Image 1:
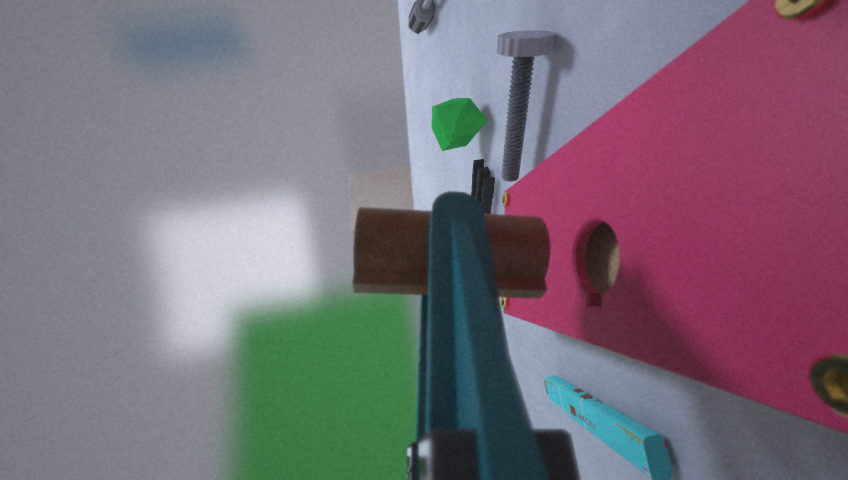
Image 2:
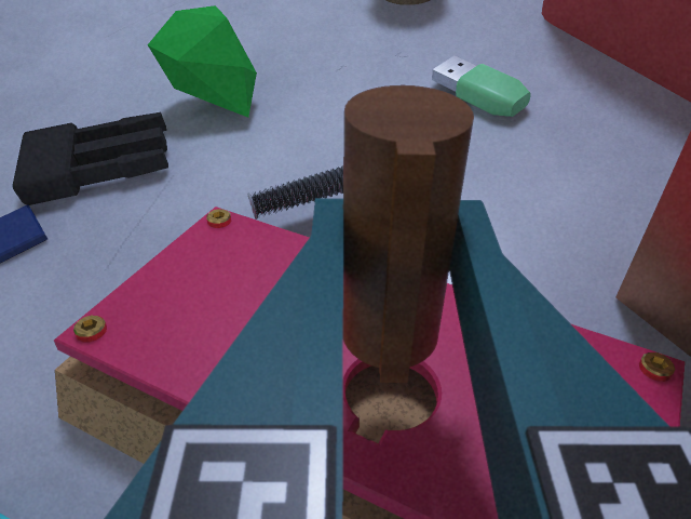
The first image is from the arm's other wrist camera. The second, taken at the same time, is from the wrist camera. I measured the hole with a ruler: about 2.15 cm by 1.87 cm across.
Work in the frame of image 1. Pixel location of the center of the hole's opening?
[592, 257]
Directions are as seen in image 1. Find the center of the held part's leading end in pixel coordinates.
[534, 251]
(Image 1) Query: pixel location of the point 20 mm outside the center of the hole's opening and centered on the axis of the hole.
[515, 254]
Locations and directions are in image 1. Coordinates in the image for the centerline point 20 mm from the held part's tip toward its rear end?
[456, 248]
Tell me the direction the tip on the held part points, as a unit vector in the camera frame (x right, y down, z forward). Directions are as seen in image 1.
[1.00, 0.05, 0.08]
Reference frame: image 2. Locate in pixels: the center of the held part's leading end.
[389, 331]
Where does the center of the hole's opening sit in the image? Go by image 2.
[391, 388]
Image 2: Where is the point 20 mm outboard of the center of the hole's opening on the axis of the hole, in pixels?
[398, 316]
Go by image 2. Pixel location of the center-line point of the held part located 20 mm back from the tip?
[397, 247]
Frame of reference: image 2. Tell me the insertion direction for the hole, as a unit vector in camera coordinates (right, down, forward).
[-0.02, 0.78, 0.63]
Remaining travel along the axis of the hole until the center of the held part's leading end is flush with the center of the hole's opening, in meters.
0.015 m
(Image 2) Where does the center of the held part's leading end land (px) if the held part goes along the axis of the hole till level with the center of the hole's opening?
[385, 381]
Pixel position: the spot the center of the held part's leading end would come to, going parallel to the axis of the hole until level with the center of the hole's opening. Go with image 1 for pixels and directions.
[588, 254]
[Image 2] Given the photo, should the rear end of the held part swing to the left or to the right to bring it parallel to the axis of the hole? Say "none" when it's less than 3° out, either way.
none
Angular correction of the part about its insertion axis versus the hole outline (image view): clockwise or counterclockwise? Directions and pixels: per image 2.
clockwise
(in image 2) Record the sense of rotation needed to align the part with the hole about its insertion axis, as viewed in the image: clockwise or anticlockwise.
clockwise
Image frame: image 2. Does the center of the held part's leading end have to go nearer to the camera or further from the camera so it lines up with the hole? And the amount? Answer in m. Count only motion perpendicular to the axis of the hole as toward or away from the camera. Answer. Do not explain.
nearer, 0.001 m
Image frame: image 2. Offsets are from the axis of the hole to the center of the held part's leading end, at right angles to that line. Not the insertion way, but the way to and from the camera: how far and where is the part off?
1 mm too far from the camera
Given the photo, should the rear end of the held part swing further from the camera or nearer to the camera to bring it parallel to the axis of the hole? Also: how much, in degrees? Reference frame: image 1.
0°
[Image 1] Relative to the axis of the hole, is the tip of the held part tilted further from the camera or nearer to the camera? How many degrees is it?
0°
